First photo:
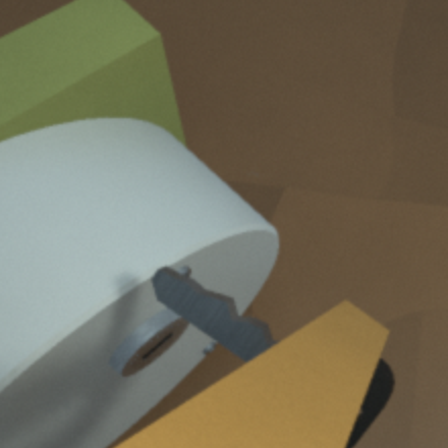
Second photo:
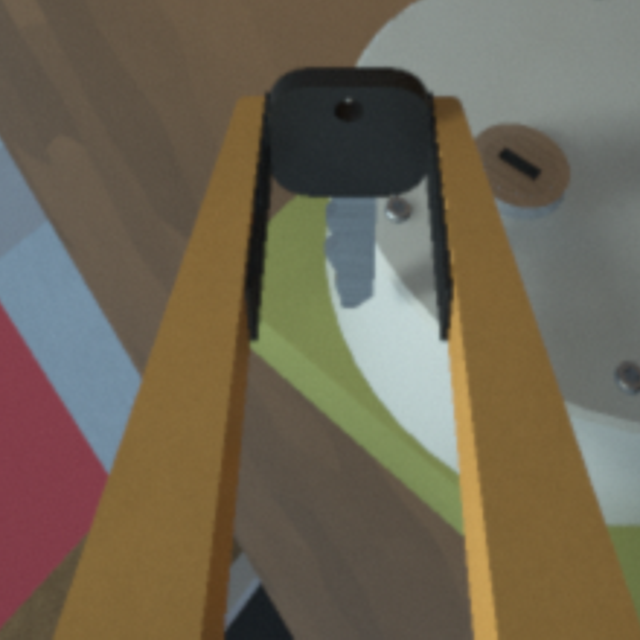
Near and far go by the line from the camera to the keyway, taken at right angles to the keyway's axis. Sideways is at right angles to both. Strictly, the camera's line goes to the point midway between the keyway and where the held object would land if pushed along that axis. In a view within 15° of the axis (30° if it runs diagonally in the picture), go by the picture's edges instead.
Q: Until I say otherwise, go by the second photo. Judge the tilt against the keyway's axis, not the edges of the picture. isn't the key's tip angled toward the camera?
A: yes

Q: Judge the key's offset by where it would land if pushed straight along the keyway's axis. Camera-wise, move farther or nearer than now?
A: Farther

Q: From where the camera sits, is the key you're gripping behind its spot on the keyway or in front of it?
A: In front

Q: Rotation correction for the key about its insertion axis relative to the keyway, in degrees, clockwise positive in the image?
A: +38.4

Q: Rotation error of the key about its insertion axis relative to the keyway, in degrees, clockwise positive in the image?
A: -38.4

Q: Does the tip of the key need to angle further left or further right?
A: Further left

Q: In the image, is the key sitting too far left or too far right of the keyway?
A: Left

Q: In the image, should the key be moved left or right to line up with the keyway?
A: Right

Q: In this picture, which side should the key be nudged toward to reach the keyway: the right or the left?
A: It should be nudged toward the right.
